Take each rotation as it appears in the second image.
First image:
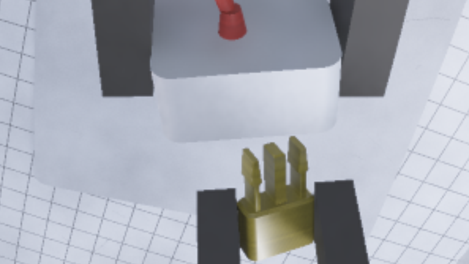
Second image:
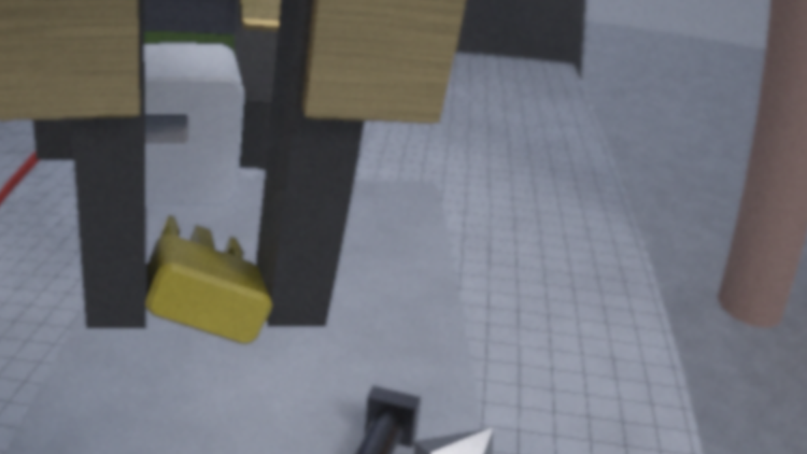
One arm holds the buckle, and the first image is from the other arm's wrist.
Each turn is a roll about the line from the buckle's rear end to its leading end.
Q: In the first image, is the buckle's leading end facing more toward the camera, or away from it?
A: Toward
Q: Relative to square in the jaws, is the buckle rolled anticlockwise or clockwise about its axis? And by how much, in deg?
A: 20° clockwise
